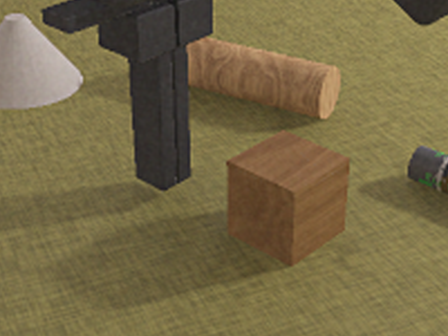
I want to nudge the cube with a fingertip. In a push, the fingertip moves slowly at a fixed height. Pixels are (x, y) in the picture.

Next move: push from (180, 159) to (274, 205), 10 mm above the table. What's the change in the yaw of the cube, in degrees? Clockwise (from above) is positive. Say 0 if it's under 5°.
0
